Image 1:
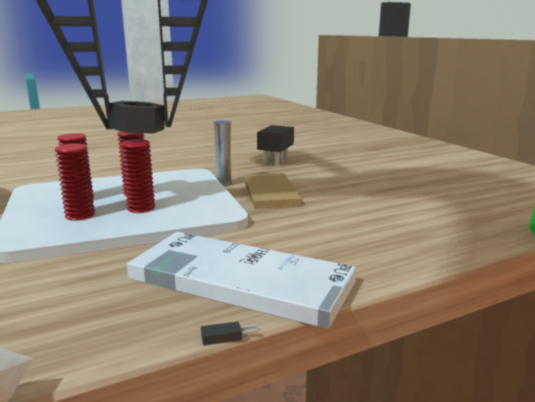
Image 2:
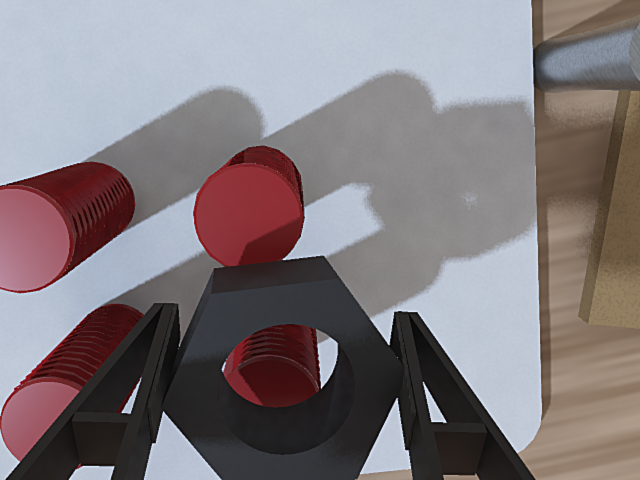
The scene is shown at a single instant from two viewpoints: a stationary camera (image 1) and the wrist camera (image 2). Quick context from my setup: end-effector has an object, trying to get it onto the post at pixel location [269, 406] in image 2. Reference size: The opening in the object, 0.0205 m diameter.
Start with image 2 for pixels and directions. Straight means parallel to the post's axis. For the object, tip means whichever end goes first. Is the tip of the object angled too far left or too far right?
Too far left
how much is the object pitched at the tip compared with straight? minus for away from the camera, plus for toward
-2°
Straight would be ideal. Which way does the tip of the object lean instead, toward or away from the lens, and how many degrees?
Away from the lens, 2°
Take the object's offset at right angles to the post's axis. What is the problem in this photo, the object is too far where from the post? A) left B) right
B
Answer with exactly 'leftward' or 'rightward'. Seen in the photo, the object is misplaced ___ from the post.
rightward
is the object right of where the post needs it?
yes
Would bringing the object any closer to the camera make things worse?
Yes
